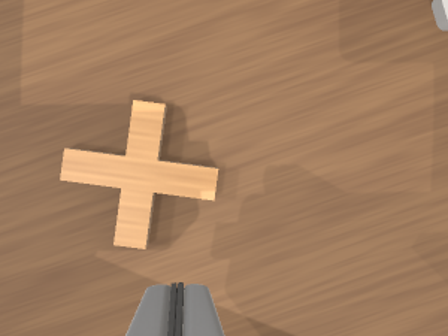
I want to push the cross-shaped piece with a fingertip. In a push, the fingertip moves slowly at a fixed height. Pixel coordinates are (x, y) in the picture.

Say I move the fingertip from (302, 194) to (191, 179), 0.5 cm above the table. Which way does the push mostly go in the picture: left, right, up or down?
left

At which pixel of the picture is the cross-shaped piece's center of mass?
(140, 173)

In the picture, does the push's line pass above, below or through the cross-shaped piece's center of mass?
Through it

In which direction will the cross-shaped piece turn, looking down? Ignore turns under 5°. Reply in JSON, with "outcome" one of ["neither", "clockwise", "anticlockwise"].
{"outcome": "neither"}
